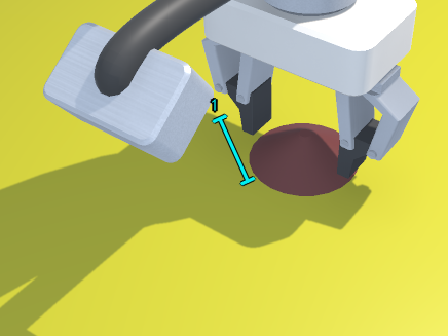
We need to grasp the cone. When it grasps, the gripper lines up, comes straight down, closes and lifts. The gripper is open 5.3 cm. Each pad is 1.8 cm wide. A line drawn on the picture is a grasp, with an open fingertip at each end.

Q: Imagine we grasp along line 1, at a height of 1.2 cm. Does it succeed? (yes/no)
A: no
